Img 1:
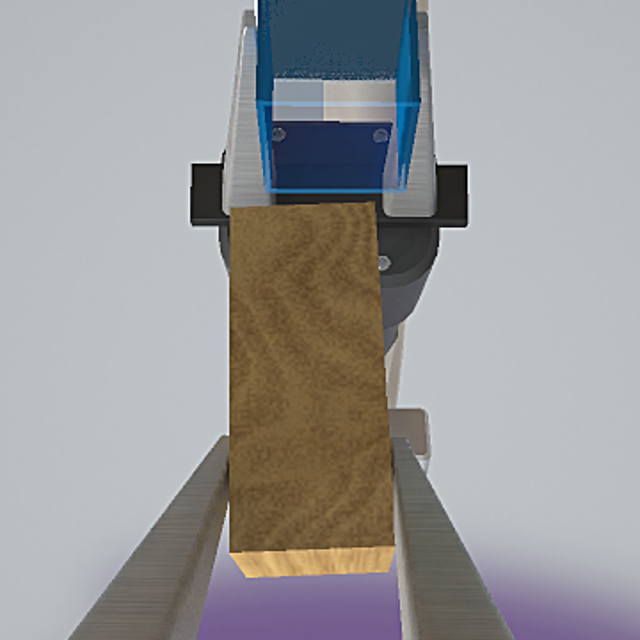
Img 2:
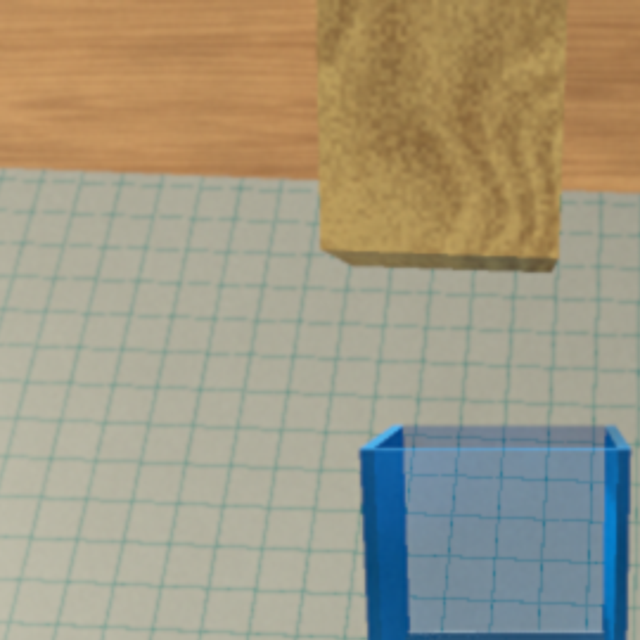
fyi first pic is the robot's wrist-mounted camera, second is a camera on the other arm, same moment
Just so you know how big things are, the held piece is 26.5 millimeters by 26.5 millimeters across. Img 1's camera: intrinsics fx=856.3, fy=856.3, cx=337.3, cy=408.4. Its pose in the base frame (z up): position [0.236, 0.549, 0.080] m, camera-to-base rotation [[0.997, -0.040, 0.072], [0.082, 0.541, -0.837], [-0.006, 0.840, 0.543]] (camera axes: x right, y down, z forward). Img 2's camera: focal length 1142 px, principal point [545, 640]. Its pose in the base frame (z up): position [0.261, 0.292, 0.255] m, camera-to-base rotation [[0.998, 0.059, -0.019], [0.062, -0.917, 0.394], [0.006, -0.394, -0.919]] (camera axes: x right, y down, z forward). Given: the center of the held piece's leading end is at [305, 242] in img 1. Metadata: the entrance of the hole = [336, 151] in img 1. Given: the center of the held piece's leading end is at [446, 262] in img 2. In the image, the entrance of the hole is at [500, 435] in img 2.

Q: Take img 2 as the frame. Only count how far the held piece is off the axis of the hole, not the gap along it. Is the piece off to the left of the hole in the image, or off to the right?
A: It's off to the left.

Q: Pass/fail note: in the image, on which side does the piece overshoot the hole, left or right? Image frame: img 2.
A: Left

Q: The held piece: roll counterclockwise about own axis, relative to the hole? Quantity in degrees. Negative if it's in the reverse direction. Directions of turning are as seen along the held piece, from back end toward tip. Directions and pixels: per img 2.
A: +1.6
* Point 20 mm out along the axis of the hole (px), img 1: [337, 237]
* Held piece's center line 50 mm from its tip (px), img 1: [313, 488]
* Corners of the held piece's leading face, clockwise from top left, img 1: [229, 207], [374, 201], [370, 272], [245, 276]
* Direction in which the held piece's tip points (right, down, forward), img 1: [-0.04, -0.94, 0.33]
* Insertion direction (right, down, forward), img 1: [-0.01, -0.95, 0.31]
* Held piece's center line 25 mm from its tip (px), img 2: [448, 38]
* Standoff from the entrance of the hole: 21.0 mm
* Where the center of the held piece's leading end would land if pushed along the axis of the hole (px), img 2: [450, 435]
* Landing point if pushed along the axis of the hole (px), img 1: [305, 151]

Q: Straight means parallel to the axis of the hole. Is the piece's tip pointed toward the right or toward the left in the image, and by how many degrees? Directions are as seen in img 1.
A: Toward the left, 1.8°

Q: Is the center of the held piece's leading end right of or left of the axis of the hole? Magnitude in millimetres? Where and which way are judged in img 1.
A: Left, 6.3 mm
